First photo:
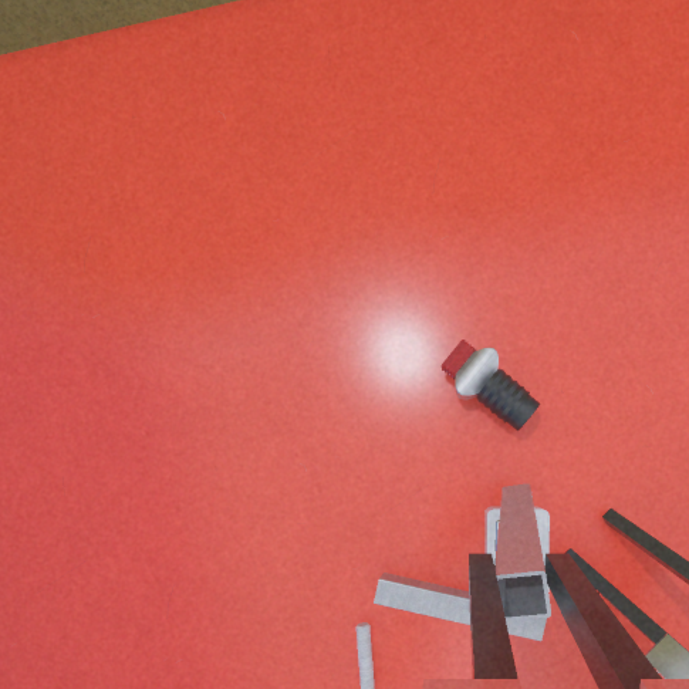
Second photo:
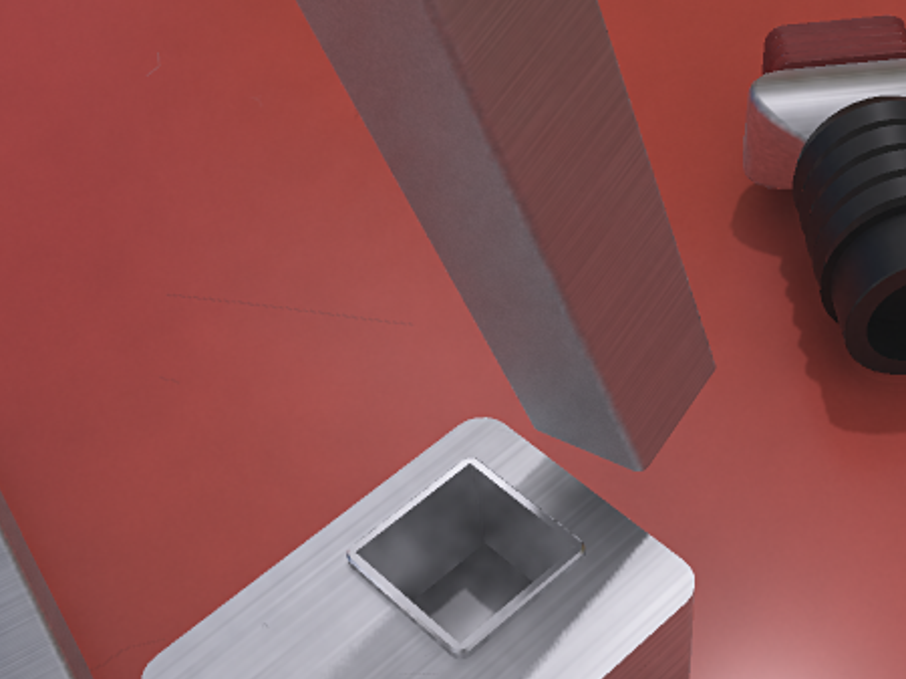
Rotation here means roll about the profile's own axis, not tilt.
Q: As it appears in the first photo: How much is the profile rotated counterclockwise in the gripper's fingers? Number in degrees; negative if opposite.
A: 10
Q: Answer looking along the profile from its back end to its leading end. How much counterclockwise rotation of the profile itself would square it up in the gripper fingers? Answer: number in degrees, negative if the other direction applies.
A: -10
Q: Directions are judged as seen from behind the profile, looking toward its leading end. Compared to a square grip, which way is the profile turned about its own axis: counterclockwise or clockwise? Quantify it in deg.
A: Counterclockwise, 10 degrees
